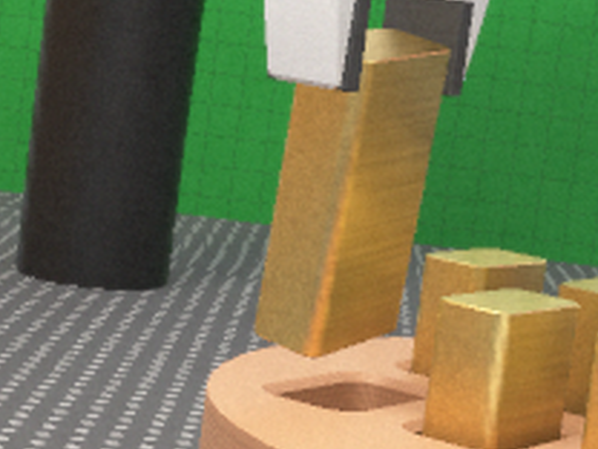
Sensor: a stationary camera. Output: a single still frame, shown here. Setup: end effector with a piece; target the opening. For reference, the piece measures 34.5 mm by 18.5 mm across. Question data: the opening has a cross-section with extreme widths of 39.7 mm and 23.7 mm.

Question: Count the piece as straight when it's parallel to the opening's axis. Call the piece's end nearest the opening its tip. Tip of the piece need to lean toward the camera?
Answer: Yes

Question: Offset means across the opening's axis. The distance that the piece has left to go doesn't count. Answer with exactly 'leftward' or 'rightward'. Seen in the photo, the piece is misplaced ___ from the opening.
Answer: leftward

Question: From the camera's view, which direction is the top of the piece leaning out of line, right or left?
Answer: Right

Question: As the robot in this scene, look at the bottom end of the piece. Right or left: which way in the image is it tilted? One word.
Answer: left

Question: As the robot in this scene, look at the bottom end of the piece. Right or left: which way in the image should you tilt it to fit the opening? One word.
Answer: right
